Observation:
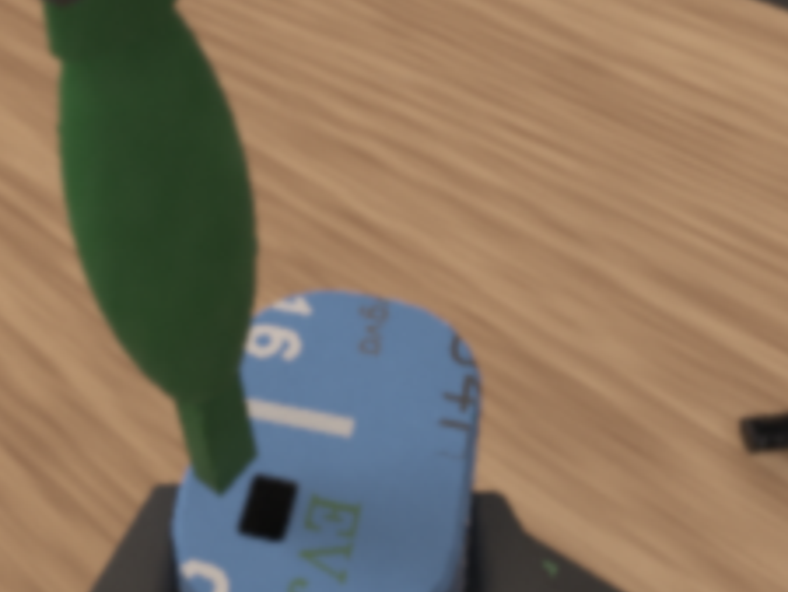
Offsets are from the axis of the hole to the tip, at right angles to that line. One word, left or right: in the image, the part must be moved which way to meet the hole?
right
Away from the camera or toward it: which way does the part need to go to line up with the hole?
toward
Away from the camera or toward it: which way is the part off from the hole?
away
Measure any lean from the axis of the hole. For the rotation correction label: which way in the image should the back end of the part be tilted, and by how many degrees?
Right, 5°
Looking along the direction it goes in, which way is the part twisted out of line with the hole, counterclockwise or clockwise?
It's twisted 26° clockwise out of line.
